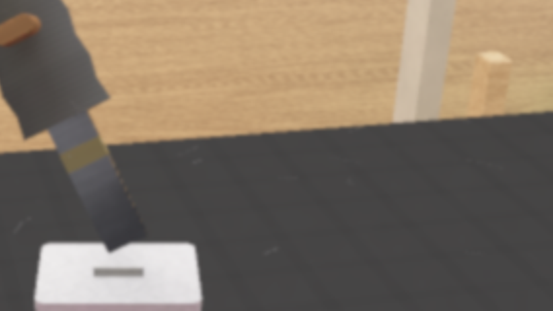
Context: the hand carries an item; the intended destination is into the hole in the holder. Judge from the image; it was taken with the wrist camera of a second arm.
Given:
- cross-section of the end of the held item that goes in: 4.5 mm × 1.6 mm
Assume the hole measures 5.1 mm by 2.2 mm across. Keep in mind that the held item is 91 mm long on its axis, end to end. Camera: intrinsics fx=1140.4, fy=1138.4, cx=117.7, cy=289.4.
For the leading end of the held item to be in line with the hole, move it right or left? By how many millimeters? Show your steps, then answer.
Leading end at [128, 243], hole at [118, 271]
Gap along the axis ≈ 2.1 mm
Pushed straight in, it lands at [128, 261]
Its miss has a component of 10.0 px right
Scale that way ≈ 9.67 px/mm
Offset = 10.0 / 9.67 = 1.0 mm
So: left, 1.0 mm

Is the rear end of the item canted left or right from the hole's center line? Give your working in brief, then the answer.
Leading end at [128, 243]
20 mm back along its center line: [41, 67]
If it were straight, that would be at [129, 54]
The difference has a component of 89.4 px left
At about 10.18 px/mm, that's 89.4 / 10.18 = 8.8 mm
Its rear end leans asin(8.8 / 20) = 26° that way, so its leading end points right
So: left

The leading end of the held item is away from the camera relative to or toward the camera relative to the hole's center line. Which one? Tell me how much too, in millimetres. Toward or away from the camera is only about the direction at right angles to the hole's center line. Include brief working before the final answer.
Leading end at [128, 243], hole at [118, 271]
Gap along the axis ≈ 2.1 mm
Pushed straight in, it lands at [128, 261]
Its miss has a component of 10.3 px away from the camera
Scale that way ≈ 4.31 px/mm
Offset = 10.3 / 4.31 = 2.4 mm
So: away, 2.4 mm

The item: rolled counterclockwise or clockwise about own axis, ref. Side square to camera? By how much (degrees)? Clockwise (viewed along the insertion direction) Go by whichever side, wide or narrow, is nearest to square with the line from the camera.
clockwise, 7°

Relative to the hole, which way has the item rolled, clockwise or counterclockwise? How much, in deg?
0°

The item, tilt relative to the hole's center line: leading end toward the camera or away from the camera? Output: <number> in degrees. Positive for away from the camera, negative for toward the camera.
-18

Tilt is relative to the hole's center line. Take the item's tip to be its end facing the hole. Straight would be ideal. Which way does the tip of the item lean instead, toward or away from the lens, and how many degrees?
Toward the lens, 18°

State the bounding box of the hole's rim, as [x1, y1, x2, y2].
[93, 267, 143, 276]

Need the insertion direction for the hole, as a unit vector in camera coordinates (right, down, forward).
[0.00, 0.89, 0.46]

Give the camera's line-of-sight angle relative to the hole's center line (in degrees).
63°

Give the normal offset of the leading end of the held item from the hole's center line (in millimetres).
2.6 mm
